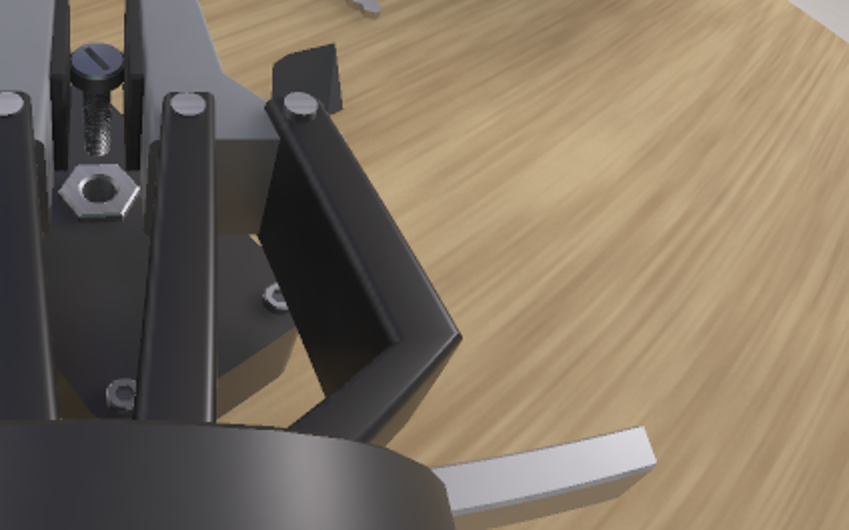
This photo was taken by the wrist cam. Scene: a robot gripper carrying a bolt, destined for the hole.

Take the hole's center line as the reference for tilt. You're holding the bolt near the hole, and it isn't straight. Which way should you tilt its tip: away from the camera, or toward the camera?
toward
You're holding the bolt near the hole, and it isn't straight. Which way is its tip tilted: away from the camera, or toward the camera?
away
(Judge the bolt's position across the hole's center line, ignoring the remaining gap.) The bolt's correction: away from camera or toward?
Toward the camera.
